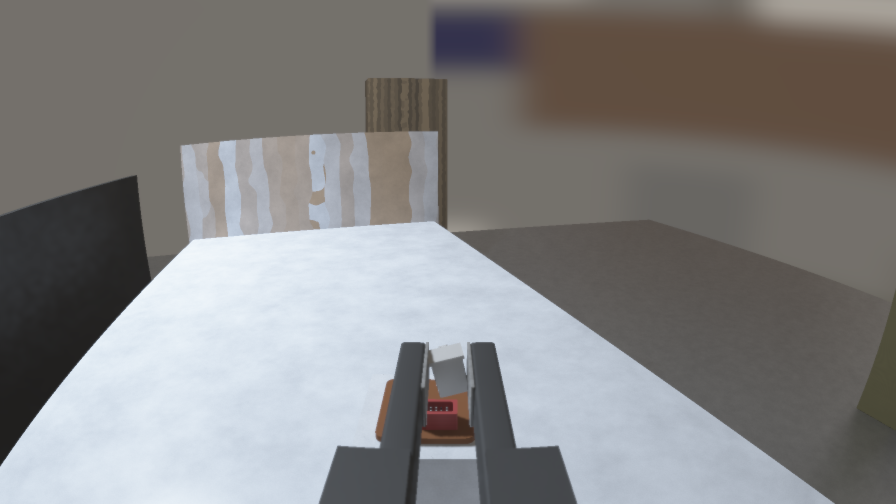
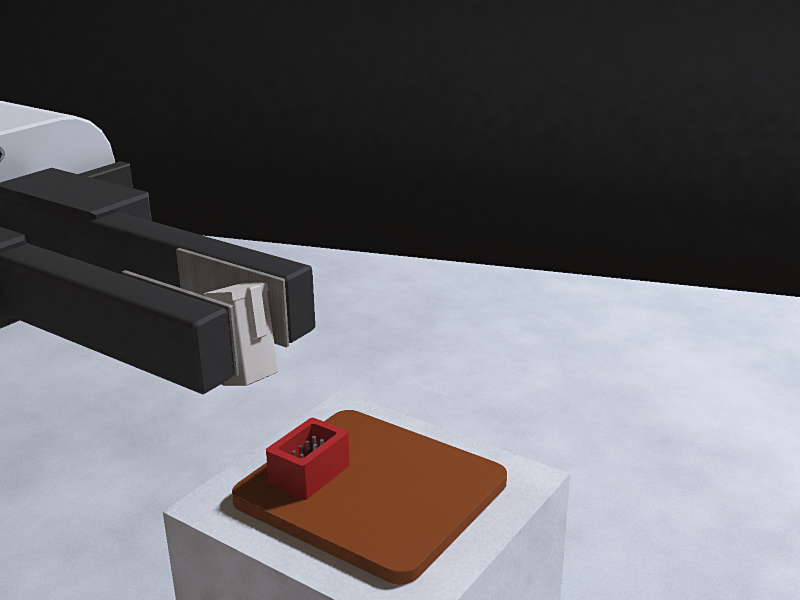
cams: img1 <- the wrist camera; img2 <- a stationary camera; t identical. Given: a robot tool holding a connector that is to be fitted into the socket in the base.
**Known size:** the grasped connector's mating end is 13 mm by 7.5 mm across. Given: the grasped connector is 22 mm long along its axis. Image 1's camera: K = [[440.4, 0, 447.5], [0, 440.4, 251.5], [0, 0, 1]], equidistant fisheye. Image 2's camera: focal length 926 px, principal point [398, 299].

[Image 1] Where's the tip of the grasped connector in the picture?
[453, 388]

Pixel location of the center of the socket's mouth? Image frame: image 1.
[438, 406]

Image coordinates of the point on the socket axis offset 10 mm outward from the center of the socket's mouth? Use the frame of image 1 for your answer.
[438, 388]

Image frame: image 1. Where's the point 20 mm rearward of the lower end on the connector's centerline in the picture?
[445, 356]

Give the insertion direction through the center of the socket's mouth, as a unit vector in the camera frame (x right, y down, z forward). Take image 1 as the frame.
[0.00, 0.96, 0.26]

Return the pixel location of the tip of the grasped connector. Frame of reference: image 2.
[250, 379]

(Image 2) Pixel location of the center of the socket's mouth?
[307, 440]

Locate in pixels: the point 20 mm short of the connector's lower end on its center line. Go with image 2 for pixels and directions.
[238, 294]

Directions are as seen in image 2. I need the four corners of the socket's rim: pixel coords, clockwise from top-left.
[276, 448], [312, 422], [338, 432], [302, 459]

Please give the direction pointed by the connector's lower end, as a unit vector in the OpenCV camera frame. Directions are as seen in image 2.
[0.12, 0.98, 0.14]

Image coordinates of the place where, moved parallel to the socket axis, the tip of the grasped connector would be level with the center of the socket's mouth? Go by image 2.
[256, 440]

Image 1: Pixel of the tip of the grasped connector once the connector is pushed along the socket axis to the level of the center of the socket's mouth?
[453, 419]

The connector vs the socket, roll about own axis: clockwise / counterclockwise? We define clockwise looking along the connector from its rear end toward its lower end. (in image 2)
counterclockwise

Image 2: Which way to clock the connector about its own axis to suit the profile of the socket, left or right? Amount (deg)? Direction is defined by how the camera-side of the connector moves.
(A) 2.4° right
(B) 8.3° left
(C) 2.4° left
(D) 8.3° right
B

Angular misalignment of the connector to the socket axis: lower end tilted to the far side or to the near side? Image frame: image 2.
near side

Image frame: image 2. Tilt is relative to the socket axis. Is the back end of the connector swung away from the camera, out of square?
Yes

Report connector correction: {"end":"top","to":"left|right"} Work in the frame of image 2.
{"end":"top","to":"right"}

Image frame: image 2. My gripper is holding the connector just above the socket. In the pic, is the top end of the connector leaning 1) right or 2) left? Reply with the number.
2

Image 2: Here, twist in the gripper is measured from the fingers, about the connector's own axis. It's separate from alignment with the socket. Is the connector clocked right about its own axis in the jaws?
yes

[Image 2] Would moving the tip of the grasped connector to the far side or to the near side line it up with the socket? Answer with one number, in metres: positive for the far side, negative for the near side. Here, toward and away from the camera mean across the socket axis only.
-0.002

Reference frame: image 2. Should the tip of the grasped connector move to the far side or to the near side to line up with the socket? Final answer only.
near side

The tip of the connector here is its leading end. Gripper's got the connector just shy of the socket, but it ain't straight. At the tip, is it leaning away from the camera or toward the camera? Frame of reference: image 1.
Away

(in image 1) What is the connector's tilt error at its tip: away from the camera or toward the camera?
The tip is off by 14.6° away from the camera.
